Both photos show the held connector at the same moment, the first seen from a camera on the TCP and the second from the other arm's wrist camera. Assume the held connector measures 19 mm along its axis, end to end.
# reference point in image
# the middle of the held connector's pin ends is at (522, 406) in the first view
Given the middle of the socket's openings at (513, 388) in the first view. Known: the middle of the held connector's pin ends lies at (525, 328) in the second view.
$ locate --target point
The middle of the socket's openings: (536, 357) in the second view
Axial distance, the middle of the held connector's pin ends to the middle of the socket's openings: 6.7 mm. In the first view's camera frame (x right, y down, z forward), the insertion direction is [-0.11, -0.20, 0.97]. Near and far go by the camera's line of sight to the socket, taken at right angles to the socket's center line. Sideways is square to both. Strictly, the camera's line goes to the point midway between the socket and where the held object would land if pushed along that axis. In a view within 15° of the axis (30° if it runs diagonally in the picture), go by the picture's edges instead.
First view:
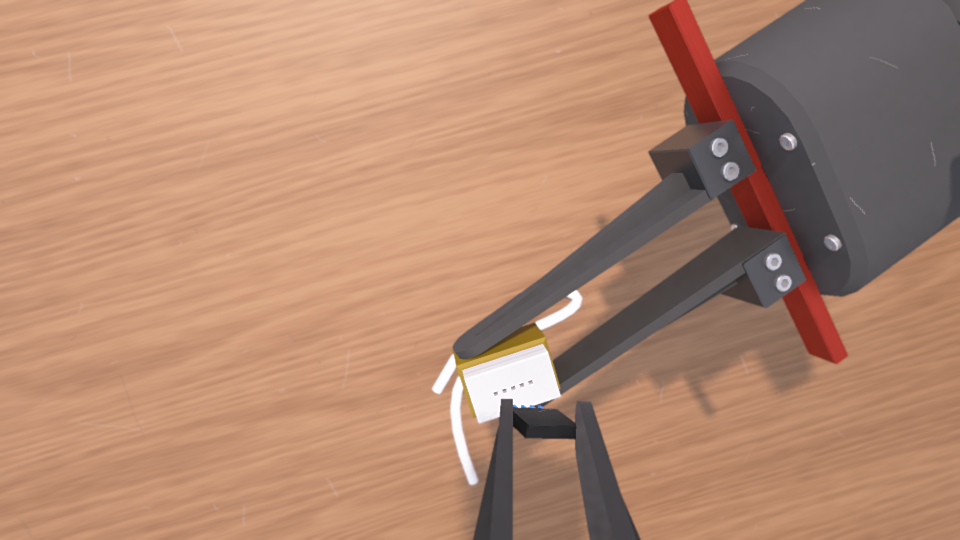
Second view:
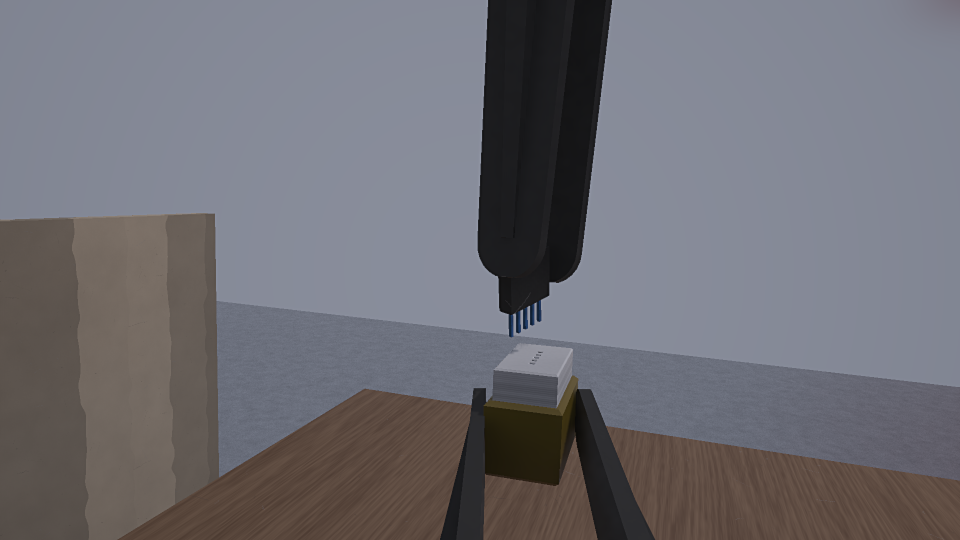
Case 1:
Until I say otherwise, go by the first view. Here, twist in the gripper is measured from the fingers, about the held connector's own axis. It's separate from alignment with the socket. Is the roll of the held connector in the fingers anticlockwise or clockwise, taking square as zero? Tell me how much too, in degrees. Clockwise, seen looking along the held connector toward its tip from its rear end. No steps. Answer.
8° clockwise

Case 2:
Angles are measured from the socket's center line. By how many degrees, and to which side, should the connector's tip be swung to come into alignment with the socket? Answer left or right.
13 degrees, right

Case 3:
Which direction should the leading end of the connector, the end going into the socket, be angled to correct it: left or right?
right

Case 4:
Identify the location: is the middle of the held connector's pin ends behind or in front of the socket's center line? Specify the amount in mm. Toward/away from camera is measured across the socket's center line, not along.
2.7 mm behind

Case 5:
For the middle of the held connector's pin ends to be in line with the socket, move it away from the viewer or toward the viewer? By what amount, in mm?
2.7 mm toward

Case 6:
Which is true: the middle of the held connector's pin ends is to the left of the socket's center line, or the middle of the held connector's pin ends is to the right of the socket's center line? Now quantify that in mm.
0.3 mm right

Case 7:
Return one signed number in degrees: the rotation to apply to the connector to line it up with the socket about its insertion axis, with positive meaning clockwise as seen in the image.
-27
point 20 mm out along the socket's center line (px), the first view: (526, 419)
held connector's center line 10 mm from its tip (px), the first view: (537, 419)
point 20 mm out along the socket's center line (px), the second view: (539, 271)
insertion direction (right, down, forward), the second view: [-0.03, 0.99, 0.13]
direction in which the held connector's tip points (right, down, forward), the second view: [0.04, 0.94, 0.35]
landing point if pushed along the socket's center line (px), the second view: (524, 356)
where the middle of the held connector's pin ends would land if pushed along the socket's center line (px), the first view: (517, 396)
